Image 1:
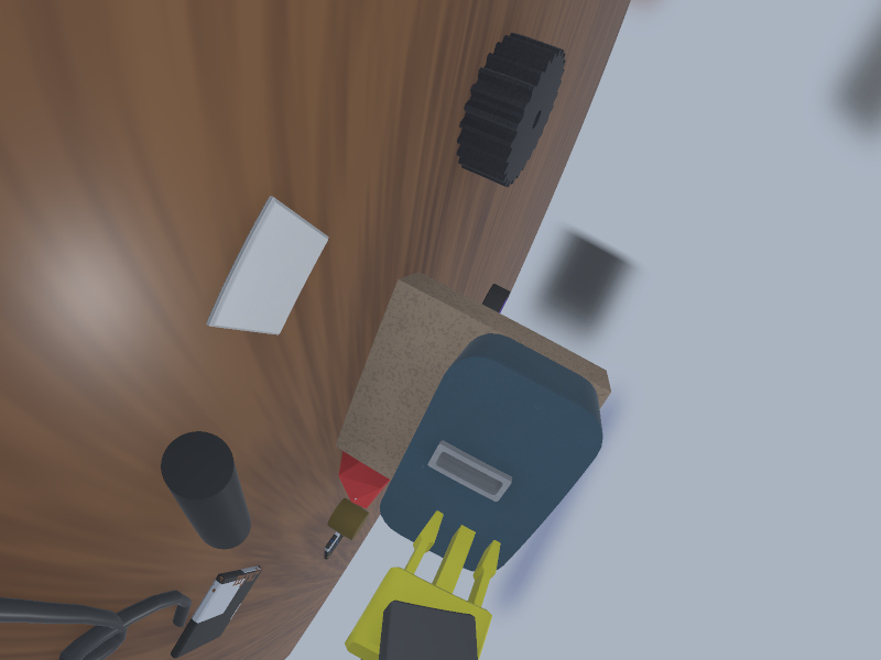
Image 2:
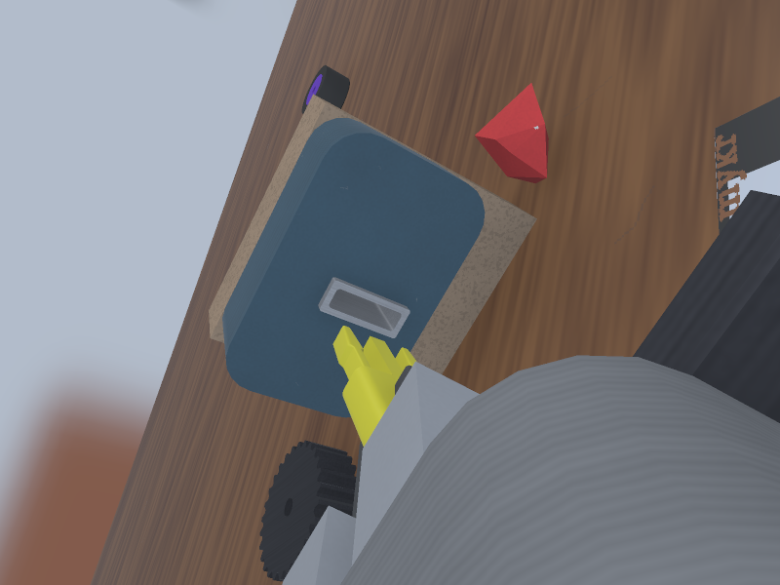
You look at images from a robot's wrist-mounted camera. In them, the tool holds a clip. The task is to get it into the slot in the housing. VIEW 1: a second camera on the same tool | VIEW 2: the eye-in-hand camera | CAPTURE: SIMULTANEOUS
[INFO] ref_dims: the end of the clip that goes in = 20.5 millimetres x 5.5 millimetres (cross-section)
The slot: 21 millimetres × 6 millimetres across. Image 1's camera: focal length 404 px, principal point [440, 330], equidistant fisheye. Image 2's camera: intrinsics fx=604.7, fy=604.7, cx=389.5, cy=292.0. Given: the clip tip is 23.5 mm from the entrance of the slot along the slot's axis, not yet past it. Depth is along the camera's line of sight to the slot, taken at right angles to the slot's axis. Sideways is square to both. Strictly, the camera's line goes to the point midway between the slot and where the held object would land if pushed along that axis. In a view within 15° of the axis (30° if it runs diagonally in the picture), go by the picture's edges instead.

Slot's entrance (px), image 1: [468, 474]
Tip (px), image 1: [464, 533]
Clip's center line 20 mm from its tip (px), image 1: [440, 592]
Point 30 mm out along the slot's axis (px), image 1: [438, 541]
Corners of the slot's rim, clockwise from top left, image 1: [442, 450], [504, 483], [494, 496], [434, 464]
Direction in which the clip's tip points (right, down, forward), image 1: [0.31, -0.27, 0.91]
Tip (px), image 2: [371, 347]
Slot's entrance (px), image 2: [366, 310]
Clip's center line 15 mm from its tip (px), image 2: [389, 379]
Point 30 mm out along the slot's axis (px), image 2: [397, 366]
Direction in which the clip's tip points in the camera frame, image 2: [-0.29, -0.39, 0.87]
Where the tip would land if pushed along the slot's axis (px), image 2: [349, 305]
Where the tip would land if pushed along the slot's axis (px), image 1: [484, 481]
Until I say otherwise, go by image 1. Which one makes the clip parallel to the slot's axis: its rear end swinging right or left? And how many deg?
0°
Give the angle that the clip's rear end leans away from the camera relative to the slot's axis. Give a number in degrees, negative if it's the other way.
1
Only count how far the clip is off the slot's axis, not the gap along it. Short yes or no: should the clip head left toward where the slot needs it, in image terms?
Yes
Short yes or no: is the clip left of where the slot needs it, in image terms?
No
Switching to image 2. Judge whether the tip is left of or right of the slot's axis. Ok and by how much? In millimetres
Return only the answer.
Left, 3.3 mm
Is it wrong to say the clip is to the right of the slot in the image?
Yes
